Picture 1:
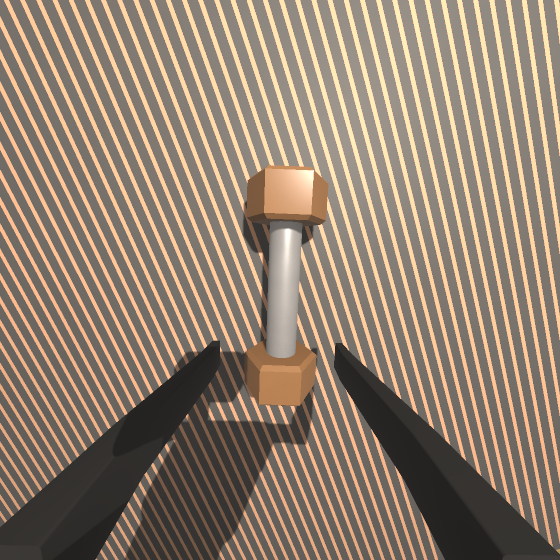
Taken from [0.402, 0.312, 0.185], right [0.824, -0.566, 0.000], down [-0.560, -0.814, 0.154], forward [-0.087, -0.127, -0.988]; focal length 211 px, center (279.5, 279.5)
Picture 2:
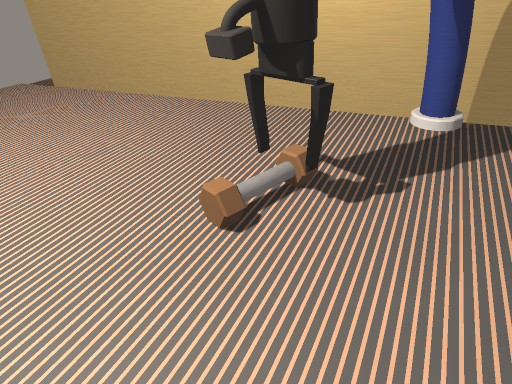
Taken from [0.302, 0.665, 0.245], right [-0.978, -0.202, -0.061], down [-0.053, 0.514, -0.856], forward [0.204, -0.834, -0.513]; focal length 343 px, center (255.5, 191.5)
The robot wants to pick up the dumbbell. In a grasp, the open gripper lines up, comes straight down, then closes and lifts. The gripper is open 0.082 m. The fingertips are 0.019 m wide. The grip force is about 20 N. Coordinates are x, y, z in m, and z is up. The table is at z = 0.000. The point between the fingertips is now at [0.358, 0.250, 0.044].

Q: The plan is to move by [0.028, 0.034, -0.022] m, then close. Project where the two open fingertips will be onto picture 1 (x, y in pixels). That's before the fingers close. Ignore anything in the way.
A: [230, 286] and [334, 288]

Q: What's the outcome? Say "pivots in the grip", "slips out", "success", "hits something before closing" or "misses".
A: success
